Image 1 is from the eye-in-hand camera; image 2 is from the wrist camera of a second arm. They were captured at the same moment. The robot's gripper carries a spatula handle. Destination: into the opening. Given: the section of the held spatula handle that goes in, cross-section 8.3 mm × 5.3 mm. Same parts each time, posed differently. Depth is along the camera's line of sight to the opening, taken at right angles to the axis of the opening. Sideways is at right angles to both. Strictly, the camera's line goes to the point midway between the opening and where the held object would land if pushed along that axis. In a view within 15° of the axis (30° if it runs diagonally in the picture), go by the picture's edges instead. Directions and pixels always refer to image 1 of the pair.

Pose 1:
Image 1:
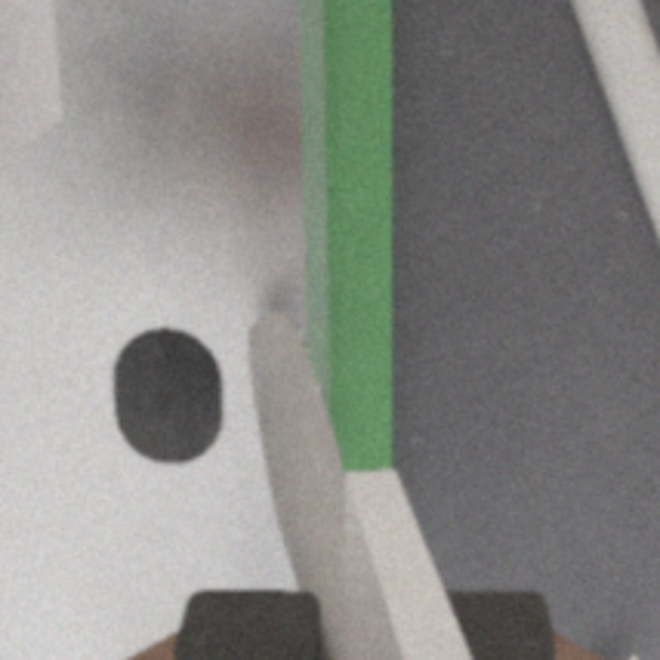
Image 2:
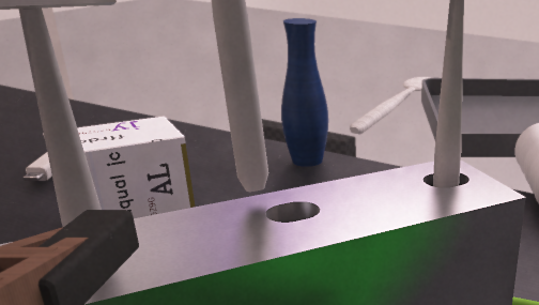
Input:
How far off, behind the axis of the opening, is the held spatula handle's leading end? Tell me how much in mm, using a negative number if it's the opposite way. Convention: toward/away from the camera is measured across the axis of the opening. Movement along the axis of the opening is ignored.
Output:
-9.8
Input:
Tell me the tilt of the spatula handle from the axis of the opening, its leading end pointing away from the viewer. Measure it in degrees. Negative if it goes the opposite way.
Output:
3
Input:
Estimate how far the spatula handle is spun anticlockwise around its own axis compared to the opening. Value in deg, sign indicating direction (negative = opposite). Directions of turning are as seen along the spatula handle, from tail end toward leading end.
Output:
0
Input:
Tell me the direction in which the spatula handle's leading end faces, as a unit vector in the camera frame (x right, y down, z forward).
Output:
[-0.12, -0.43, 0.90]
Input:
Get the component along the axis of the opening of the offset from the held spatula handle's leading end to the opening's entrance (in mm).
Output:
3.2

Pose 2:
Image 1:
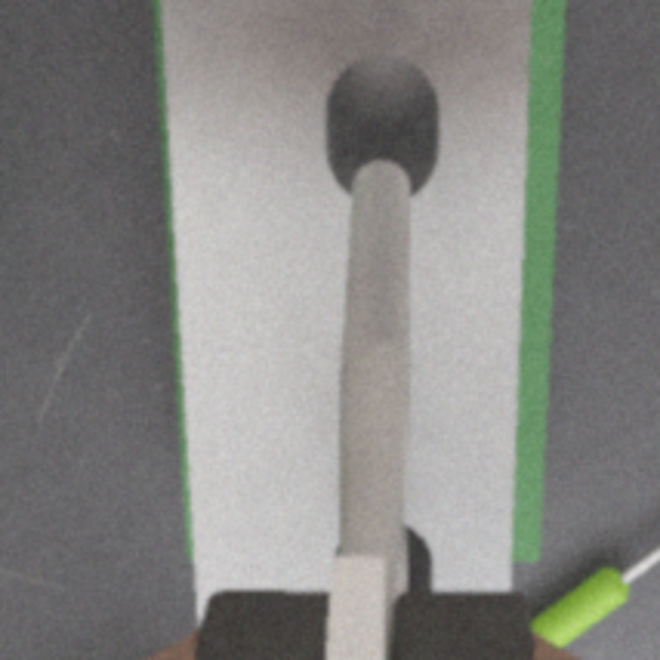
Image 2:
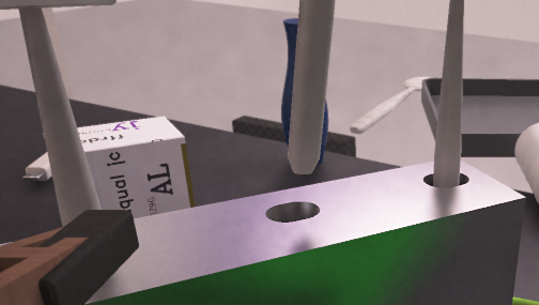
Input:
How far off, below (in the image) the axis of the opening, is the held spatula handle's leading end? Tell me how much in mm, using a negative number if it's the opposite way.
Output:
3.3
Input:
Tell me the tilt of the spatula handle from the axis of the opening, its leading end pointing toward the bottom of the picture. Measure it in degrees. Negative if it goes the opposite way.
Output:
-8
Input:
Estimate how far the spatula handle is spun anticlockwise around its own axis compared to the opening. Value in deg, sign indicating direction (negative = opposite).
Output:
0
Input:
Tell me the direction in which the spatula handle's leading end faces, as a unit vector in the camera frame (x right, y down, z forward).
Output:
[0.01, -0.61, 0.79]
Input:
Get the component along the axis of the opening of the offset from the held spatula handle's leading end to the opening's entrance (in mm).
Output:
10.5

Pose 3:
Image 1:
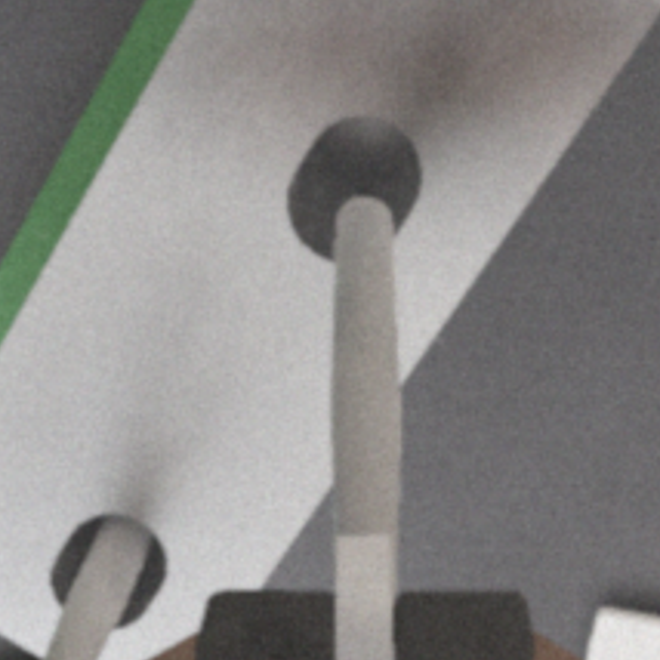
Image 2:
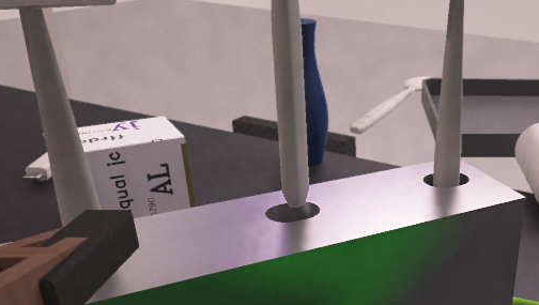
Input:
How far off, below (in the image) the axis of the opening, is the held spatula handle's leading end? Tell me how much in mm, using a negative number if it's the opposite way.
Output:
3.2
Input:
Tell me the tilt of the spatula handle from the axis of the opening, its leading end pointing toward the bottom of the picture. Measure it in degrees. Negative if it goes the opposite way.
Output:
-5
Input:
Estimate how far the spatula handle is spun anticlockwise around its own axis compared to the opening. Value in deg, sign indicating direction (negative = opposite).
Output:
34
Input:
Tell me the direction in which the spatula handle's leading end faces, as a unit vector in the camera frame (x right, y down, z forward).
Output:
[-0.01, -0.57, 0.82]
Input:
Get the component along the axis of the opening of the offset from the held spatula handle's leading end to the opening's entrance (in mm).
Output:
0.4

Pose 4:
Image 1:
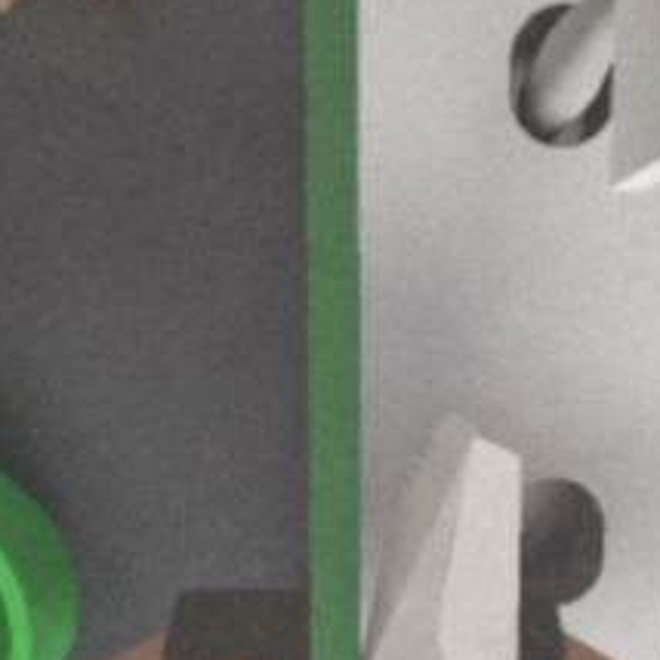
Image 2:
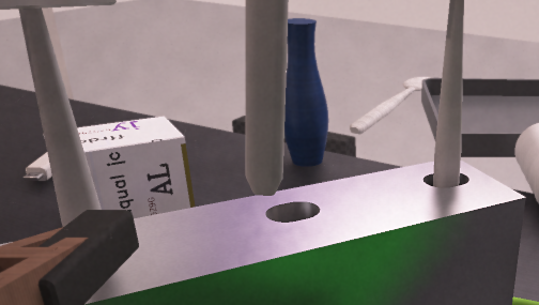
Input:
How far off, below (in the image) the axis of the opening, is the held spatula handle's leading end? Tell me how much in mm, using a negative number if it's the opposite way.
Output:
-11.1
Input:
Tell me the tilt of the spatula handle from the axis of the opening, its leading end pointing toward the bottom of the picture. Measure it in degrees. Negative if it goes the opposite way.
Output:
-4
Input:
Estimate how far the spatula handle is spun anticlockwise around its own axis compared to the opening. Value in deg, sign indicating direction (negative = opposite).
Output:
-24
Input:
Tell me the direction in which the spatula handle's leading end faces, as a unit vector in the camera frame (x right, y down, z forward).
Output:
[0.08, -0.30, 0.95]
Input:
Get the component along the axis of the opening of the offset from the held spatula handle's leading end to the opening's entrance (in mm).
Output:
12.5

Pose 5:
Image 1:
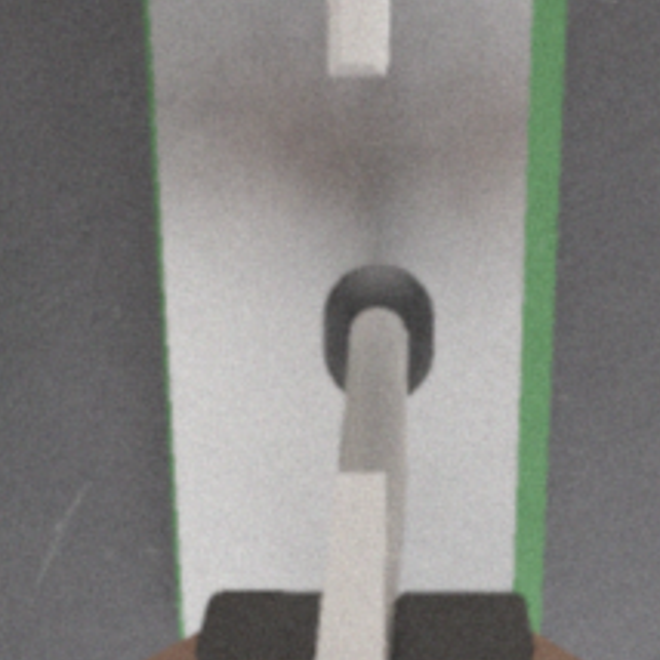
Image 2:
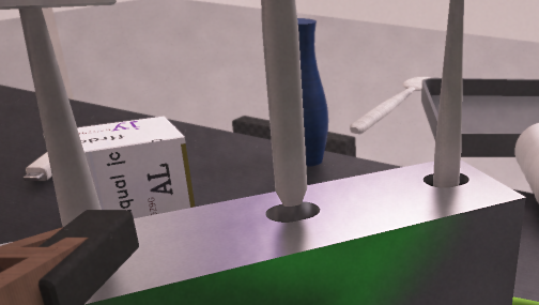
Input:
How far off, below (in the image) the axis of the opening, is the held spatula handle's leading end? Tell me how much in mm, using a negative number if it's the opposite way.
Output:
0.0
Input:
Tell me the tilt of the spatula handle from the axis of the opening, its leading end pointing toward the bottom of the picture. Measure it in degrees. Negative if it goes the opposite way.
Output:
0
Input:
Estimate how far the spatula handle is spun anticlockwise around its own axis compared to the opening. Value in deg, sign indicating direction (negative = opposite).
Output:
0
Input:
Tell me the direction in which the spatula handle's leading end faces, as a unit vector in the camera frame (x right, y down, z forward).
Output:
[0.01, -0.44, 0.90]
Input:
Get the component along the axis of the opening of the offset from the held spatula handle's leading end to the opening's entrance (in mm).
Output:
2.4

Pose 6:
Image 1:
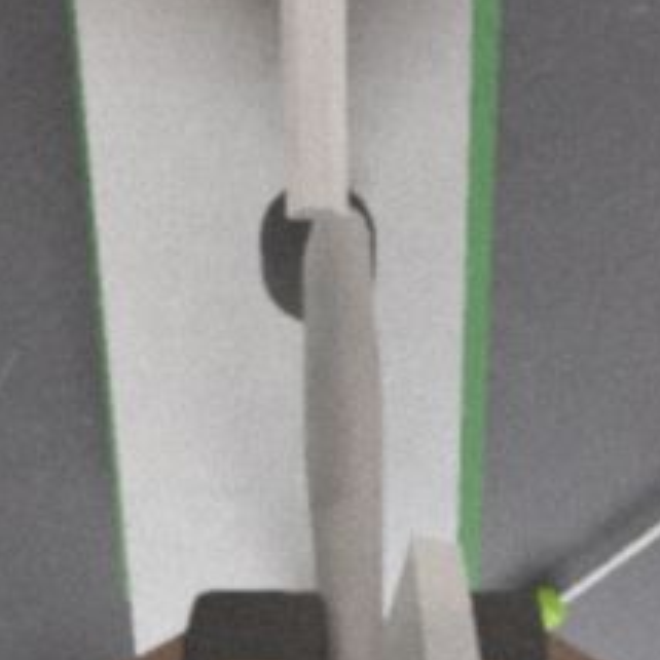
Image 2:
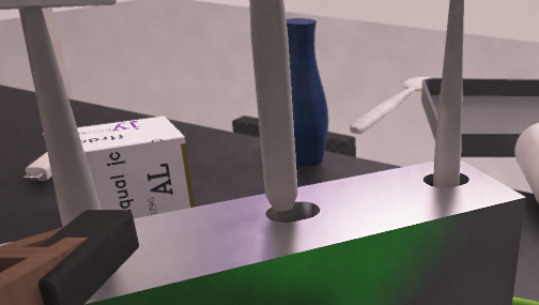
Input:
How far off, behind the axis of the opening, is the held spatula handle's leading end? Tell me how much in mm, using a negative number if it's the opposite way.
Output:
-2.1
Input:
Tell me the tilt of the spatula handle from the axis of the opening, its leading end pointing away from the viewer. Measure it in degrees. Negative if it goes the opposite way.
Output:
0
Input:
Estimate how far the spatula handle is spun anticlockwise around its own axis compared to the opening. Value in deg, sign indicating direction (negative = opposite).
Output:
-15
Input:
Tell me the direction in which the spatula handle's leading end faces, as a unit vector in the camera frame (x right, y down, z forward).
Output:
[-0.04, -0.56, 0.83]
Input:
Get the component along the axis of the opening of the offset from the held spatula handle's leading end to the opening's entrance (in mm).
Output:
0.7
